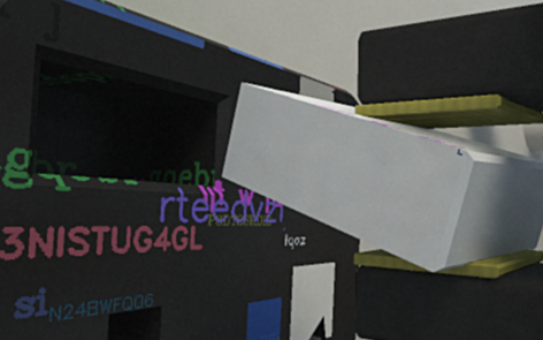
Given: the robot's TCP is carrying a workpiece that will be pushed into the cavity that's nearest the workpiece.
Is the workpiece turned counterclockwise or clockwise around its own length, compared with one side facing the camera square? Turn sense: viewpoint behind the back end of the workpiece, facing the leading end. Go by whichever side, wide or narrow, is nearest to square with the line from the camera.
Counterclockwise
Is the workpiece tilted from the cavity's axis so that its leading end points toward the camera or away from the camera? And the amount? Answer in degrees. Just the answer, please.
Away, 7°
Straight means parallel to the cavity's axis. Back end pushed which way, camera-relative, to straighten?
Away from the camera.
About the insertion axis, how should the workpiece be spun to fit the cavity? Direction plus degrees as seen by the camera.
CW 3°
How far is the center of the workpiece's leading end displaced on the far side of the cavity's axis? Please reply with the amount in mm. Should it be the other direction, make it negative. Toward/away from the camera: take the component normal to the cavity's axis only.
12.5
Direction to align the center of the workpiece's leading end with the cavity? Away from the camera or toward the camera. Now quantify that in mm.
Toward, 12.5 mm
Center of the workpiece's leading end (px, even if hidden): (303, 138)
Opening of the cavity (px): (146, 132)
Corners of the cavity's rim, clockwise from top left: (47, 58), (224, 102), (219, 186), (39, 173)
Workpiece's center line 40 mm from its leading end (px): (474, 198)
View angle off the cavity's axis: 37°
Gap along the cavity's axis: 29.6 mm
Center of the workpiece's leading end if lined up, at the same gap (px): (257, 127)
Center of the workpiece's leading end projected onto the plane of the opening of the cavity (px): (198, 141)
